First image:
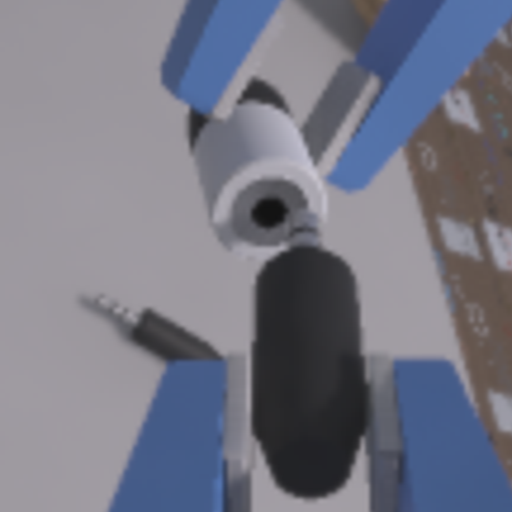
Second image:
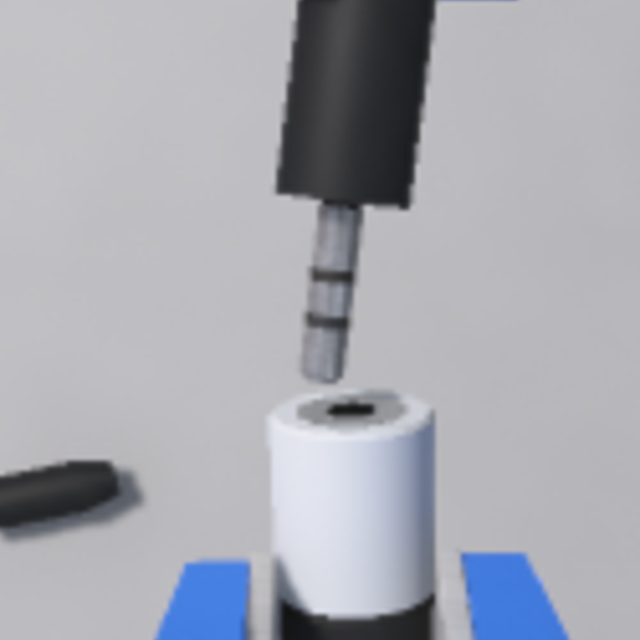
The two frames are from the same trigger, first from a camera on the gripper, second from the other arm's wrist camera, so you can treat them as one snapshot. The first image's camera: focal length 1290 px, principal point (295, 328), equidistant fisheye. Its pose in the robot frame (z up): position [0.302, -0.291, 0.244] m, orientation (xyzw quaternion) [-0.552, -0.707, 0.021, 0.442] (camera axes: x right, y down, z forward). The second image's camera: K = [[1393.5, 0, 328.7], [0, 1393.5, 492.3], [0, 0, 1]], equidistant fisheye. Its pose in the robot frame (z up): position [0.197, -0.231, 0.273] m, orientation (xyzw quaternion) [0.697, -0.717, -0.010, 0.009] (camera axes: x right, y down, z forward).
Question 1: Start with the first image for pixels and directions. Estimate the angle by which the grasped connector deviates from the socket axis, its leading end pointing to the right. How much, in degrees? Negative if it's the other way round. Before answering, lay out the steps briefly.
Leading end at (303, 220)
30 mm back along its center line: (308, 387)
If it were straight, that would be at (368, 385)
The difference has a component of 56.6 px to the left
At about 11.11 px/mm, that's 56.6 / 11.11 = 5.1 mm
Its rear end leans asin(5.1 / 30) = 10° that way, so its leading end points to the right
Answer: 10

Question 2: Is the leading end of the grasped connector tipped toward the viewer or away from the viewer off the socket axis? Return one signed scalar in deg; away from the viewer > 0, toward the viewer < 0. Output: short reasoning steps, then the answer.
Leading end at (303, 220)
30 mm back along its center line: (308, 387)
If it were straight, that would be at (368, 385)
The difference has a component of 15.0 px toward the viewer
At about 8.57 px/mm, that's 15.0 / 8.57 = 1.8 mm
Its rear end leans asin(1.8 / 30) = 3° that way, so its leading end points away from the viewer
Answer: 3

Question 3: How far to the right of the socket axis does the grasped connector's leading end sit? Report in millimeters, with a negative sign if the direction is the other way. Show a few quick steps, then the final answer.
Leading end at (303, 220), socket at (269, 212)
Gap along the axis ≈ 3.2 mm
Pushed straight in, it lands at (298, 206)
Its miss has a component of 29.0 px to the right
Scale that way ≈ 9.0 px/mm
Offset = 29.0 / 9.0 = 3.2 mm
Answer: 3.2

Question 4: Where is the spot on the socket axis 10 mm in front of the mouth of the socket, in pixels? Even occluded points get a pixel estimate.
(286, 259)

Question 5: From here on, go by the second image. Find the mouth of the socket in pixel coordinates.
(351, 410)

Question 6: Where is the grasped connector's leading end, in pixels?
(320, 380)

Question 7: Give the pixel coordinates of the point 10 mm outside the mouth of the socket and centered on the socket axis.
(348, 287)

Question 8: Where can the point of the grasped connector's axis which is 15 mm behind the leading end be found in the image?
(344, 187)

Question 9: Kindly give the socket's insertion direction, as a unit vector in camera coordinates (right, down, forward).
[0.03, 0.94, 0.34]

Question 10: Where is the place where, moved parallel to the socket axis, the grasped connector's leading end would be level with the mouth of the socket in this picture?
(321, 419)
